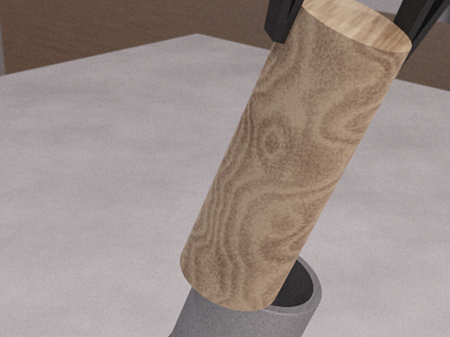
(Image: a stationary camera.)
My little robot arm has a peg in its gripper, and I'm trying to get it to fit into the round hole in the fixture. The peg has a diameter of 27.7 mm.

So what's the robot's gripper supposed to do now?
Shift the peg 0.9 cm right and 1.0 cm farther from the camera. Then push it straight in.
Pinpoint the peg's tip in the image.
(229, 273)
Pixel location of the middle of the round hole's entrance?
(266, 271)
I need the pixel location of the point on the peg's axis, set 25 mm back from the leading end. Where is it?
(264, 201)
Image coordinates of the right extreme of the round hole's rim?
(312, 293)
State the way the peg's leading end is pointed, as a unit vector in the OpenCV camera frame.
[-0.38, 0.77, 0.51]
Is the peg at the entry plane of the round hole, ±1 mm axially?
Yes
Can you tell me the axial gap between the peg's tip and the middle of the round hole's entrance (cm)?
0.1
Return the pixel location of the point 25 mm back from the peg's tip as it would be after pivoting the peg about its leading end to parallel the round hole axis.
(263, 199)
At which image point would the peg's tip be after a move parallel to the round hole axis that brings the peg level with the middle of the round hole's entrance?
(228, 275)
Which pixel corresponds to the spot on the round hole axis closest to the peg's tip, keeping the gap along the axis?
(266, 269)
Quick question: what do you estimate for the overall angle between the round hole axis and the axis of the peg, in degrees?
2
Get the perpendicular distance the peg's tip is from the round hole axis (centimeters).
1.3
